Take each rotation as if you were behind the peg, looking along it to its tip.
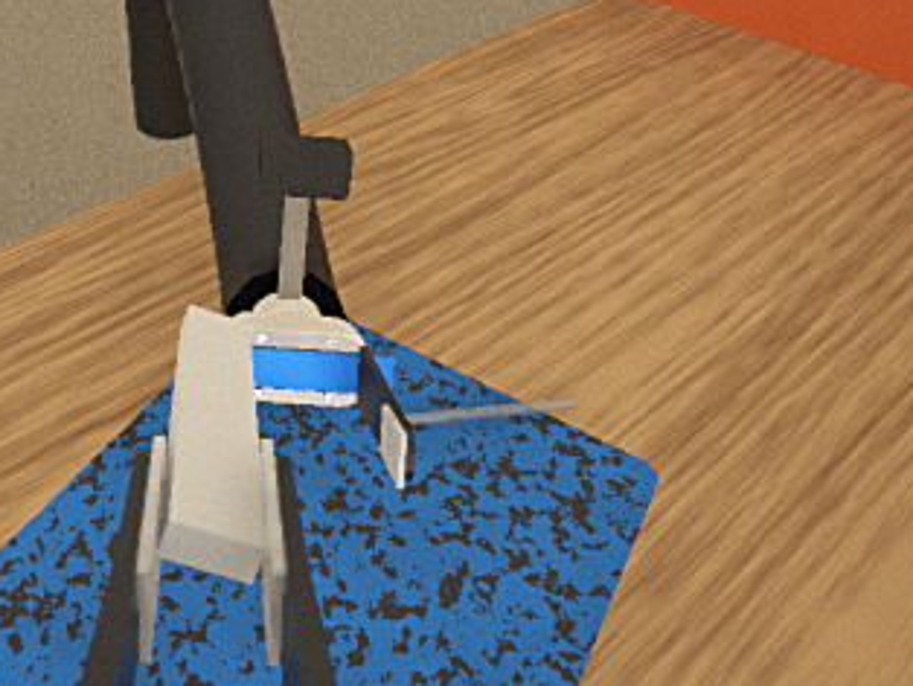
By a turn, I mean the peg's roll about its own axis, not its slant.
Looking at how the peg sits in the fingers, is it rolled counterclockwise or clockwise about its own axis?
clockwise

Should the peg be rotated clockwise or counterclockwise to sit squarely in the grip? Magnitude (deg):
18.0 degrees counterclockwise
